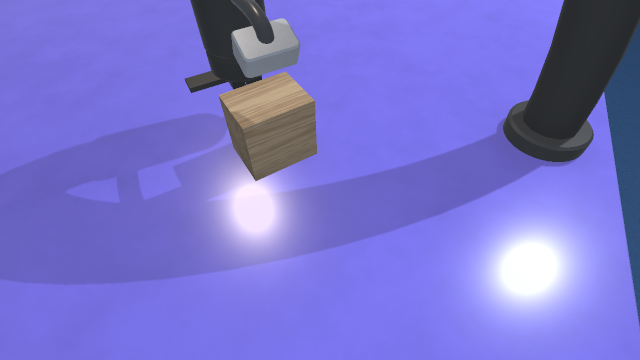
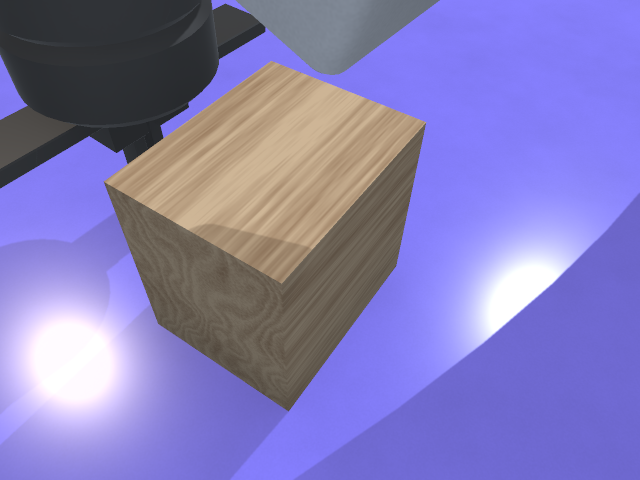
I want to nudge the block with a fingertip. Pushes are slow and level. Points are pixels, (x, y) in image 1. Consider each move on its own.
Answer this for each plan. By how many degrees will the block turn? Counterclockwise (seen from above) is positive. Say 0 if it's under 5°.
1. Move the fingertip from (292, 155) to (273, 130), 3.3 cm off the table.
0
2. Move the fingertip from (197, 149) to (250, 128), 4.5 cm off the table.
0
